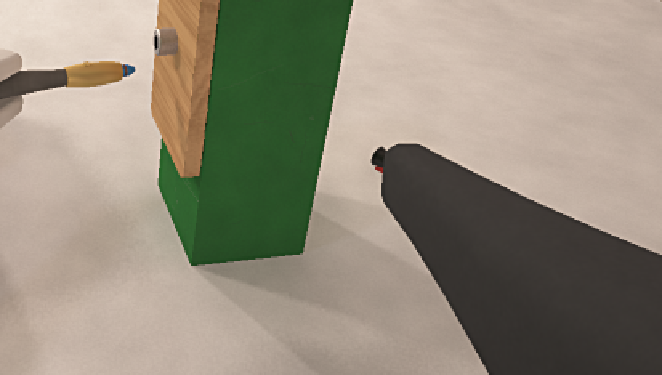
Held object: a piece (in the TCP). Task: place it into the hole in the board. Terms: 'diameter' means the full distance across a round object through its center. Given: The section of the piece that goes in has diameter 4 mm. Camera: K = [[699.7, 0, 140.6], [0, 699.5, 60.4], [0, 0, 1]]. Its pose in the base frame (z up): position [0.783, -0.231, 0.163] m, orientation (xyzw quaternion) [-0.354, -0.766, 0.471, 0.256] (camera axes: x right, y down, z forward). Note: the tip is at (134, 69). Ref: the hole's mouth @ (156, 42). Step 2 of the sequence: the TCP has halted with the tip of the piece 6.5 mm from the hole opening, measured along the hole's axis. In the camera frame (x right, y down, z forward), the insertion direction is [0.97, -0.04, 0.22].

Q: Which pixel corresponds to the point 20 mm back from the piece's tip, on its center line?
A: (75, 76)
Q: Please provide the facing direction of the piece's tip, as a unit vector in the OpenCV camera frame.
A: [0.92, -0.10, 0.38]
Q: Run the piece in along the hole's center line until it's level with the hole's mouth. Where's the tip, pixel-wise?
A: (153, 68)
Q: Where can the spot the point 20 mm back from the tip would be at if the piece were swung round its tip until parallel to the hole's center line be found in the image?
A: (72, 72)
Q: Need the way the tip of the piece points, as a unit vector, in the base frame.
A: [-0.88, 0.48, -0.02]
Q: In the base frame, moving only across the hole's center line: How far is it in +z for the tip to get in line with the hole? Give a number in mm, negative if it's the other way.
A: 9.7
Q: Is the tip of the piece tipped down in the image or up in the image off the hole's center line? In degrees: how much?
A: 3.6 degrees up
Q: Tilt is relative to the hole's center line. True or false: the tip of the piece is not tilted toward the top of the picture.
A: False
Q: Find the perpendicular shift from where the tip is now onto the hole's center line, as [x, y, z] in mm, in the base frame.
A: [0.5, 0.6, 9.7]
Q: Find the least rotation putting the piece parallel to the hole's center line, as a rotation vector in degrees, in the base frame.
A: [1, 1, -10]
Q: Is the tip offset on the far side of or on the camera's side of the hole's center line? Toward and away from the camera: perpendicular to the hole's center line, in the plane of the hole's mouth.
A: Far side
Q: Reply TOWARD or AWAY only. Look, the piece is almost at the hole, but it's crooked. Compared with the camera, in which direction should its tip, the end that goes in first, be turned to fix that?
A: TOWARD
